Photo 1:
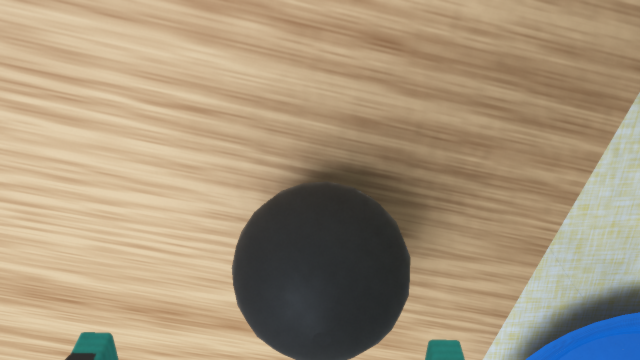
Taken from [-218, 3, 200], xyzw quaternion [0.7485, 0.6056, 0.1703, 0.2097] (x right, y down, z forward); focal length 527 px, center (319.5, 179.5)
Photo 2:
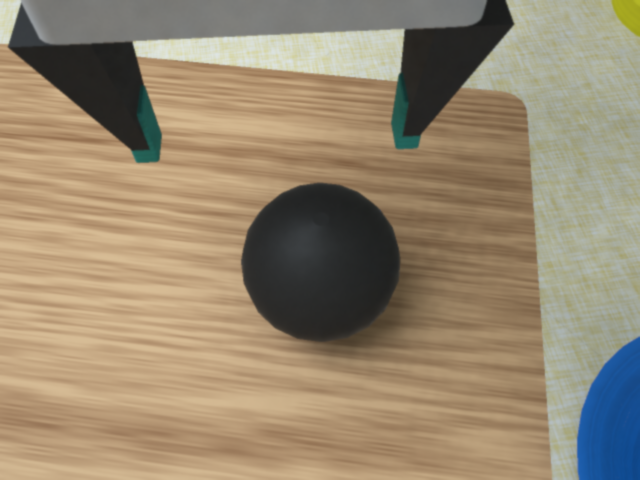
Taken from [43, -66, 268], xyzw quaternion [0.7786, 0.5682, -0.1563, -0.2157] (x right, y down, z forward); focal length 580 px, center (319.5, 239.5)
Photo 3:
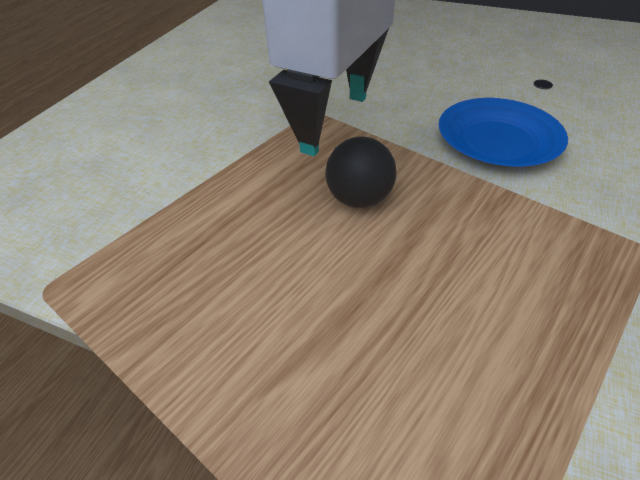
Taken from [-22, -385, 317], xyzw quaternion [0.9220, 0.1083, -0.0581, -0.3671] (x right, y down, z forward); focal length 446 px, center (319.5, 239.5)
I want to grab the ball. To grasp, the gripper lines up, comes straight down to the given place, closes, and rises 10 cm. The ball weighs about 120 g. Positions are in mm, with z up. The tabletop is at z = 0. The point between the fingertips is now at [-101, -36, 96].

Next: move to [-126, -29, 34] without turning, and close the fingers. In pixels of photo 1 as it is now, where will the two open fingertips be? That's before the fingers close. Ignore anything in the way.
[163, 165] and [407, 172]

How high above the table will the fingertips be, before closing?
34 mm

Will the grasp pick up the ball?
No.
